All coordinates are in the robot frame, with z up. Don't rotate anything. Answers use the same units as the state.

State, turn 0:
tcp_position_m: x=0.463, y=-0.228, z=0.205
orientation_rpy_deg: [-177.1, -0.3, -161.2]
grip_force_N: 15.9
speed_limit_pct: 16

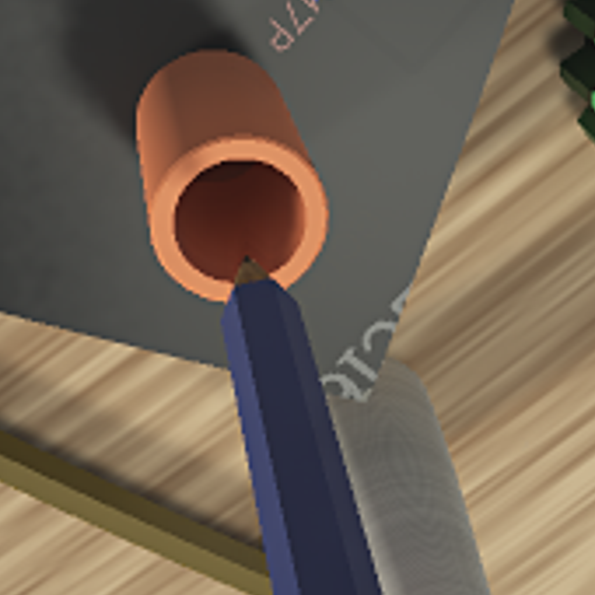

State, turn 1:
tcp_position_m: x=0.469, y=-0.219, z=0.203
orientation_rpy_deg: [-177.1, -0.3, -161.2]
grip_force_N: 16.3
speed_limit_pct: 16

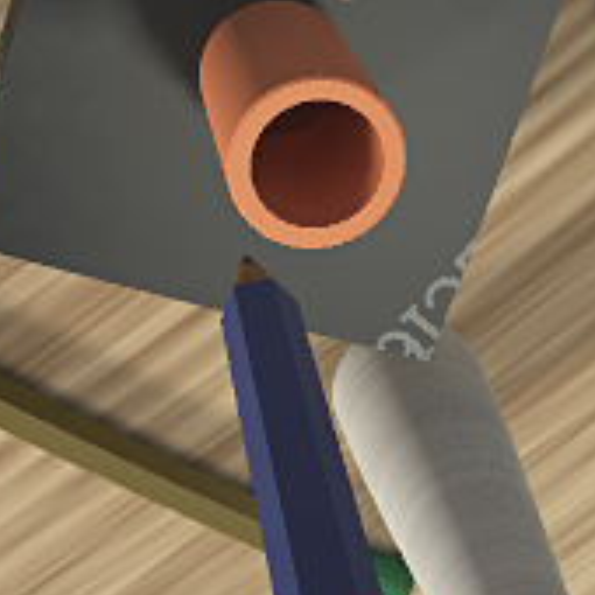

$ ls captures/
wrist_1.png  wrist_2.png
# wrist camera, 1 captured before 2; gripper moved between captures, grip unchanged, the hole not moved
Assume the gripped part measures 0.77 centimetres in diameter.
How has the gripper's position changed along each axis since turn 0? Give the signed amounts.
x=0.006, y=0.009, z=-0.002
